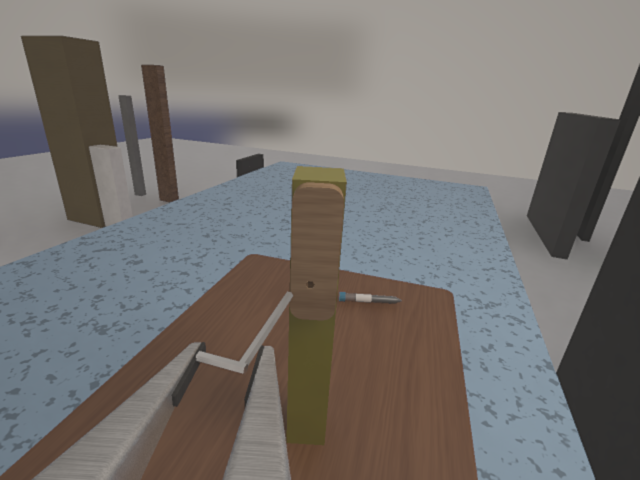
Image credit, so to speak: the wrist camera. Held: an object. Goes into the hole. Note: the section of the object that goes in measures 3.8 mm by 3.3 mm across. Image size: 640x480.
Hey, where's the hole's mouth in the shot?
(310, 284)

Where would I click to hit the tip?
(289, 294)

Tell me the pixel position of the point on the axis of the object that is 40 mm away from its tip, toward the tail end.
(250, 353)

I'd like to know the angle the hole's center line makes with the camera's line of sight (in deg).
32°

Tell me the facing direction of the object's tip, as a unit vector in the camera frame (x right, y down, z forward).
[0.29, -0.37, 0.88]

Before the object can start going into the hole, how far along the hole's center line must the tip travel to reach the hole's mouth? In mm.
18.4 mm

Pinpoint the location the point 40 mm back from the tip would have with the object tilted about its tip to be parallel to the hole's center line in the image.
(278, 357)

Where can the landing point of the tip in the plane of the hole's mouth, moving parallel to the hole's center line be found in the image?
(293, 274)

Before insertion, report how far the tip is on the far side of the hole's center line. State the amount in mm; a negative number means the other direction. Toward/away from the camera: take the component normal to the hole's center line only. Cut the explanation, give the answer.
-4.7

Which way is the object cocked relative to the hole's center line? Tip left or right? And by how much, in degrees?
right, 15°

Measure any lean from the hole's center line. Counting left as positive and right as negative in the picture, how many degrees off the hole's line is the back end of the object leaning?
15°

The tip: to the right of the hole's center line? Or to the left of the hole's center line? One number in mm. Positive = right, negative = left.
-9.5

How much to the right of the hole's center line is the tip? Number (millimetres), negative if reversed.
-9.5

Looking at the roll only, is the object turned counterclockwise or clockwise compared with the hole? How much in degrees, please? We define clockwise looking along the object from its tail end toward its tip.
Hard to tell from this view: probably between 16° clockwise and 21° counterclockwise. A closer look or another angle would help.
